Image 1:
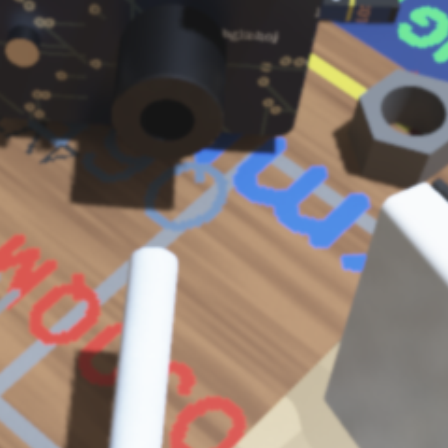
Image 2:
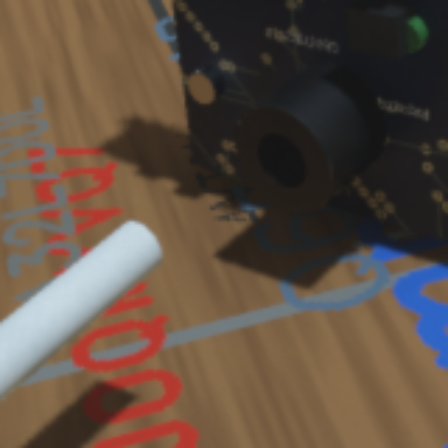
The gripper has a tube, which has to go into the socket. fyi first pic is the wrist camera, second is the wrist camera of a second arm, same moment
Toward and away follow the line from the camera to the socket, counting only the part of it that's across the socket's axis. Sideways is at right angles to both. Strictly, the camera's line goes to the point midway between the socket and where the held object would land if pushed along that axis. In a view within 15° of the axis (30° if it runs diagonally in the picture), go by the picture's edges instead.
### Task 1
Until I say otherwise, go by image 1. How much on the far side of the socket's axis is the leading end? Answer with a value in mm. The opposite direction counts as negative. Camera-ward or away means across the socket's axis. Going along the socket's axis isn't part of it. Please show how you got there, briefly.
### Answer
Image 1: leading end at [153, 262], socket at [167, 120]
Image 2: leading end at [141, 245], socket at [281, 160]
Let g be the gap along the axis, d the offset away from image 1's camera, and s the offset to the right in image 1
s ≈ -0.4 mm
In image 1 it looks 21.1 mm out along the axis: 0.71 g + 0.7 d = 21.1
In image 2 it looks -3.2 mm across the axis (down is positive): 0.73 d + 0.68 s = -3.2
Solving: g = 33.7 mm, d = -4.0 mm
Answer: -4.0

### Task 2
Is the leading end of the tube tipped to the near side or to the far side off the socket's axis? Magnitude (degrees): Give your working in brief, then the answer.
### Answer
If it were straight, the tube would be seen about 53° from end-on
It's seen about 56° from end-on
Its tail end leans 56 - 53 = 3° to the far side, so its leading end points to the near side
Answer: Near side, 3 deg

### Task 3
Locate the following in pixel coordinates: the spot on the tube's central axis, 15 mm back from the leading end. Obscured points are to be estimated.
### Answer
[145, 344]

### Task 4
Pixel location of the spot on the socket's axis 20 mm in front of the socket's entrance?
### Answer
[159, 211]

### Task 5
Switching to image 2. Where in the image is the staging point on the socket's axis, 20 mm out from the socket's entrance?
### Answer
[205, 222]

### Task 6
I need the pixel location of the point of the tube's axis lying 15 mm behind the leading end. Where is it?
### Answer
[67, 306]

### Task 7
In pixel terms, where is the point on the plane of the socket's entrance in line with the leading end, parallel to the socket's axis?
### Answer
[277, 138]

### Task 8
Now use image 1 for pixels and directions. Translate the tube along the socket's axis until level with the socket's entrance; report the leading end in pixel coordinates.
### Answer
[166, 102]
